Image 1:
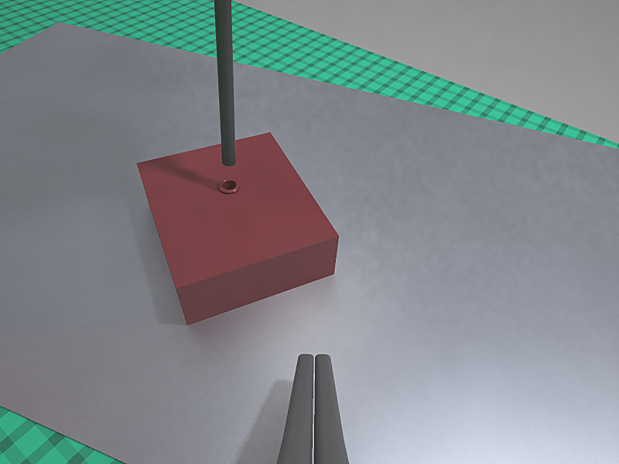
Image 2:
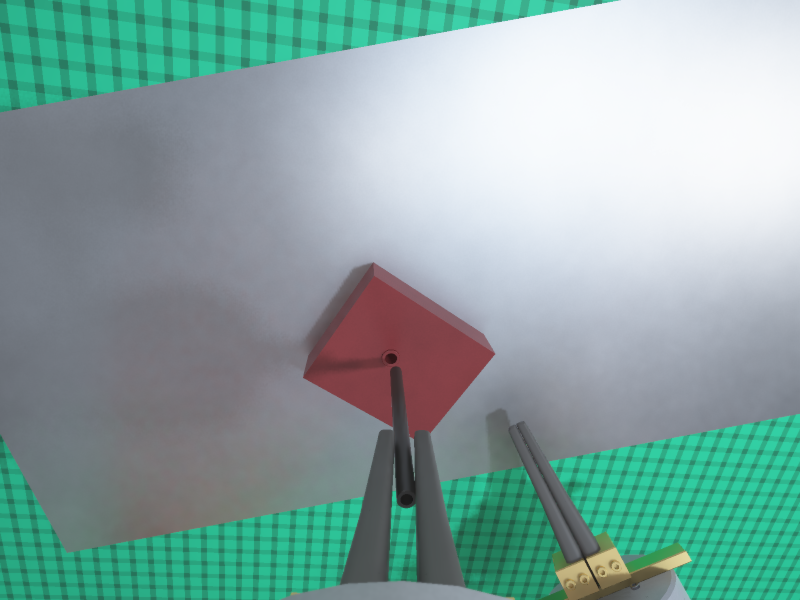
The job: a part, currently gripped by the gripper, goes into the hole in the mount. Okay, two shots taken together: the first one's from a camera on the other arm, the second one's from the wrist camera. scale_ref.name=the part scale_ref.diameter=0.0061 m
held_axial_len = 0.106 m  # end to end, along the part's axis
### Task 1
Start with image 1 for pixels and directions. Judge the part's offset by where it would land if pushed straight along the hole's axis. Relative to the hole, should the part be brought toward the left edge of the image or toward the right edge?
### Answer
It should be brought toward the left edge.
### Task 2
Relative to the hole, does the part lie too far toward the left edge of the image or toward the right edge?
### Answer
It lies too far toward the right edge.
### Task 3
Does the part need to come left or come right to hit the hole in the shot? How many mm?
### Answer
Left, 1 mm
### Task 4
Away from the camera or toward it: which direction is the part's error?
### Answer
Toward the camera.
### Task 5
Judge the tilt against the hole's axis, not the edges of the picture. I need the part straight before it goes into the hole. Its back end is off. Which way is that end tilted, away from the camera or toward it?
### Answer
Away from the camera.
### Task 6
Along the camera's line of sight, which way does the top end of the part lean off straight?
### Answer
Away from the camera
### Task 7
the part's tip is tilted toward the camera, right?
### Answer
yes
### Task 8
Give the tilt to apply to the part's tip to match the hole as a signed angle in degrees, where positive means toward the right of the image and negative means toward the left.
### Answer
+4°
